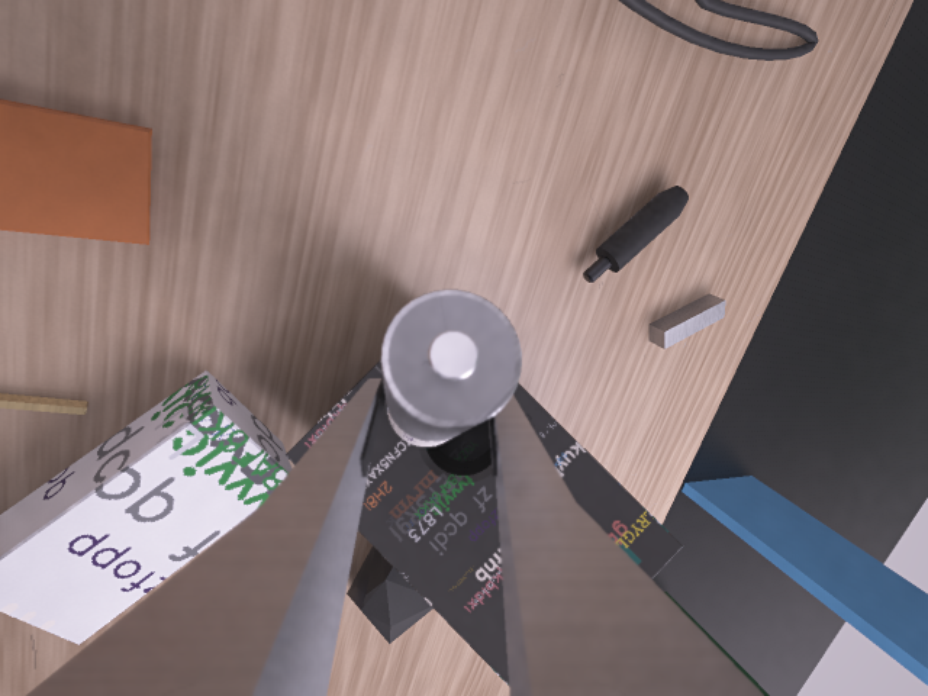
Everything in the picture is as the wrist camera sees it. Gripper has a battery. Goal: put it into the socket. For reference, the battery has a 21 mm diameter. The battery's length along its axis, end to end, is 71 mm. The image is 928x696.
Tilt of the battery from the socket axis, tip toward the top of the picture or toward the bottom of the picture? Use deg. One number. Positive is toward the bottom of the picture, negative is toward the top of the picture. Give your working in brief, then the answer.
Tip at (426, 408)
50 mm back along its center line: (441, 378)
If it were straight, that would be at (405, 419)
The difference has a component of 41.0 px toward the top of the picture
At about 5.52 px/mm, that's 41.0 / 5.52 = 7.4 mm
Its tail end leans asin(7.4 / 50) = 9° that way, so its tip points toward the bottom of the picture
=> 9

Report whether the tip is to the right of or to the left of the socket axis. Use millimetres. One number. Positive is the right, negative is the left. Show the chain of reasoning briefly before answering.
Tip at (426, 408), socket at (463, 436)
Gap along the axis ≈ 2.0 mm
Pushed straight in, it lands at (426, 407)
Its miss has a component of 36.6 px to the left
Scale that way ≈ 3.6 px/mm
Offset = 36.6 / 3.6 = 10.2 mm
=> -10.2

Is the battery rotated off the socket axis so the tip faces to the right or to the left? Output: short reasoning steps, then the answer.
Tip at (426, 408)
50 mm back along its center line: (441, 378)
If it were straight, that would be at (405, 419)
The difference has a component of 35.0 px to the right
At about 5.49 px/mm, that's 35.0 / 5.49 = 6.4 mm
Its tail end leans asin(6.4 / 50) = 7° that way, so its tip points to the left
=> left

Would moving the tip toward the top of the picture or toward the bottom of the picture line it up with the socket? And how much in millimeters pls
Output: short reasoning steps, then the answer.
Tip at (426, 408), socket at (463, 436)
Gap along the axis ≈ 2.0 mm
Pushed straight in, it lands at (426, 407)
Its miss has a component of 28.7 px toward the top of the picture
Scale that way ≈ 3.63 px/mm
Offset = 28.7 / 3.63 = 7.9 mm
=> down, 7.9 mm
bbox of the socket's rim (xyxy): [423, 396, 503, 476]
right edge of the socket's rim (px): (503, 436)
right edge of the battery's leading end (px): (464, 408)
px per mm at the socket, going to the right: 3.6
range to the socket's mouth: 15.0 cm
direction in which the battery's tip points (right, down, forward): [-0.12, 0.22, 0.97]
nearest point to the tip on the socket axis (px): (463, 437)
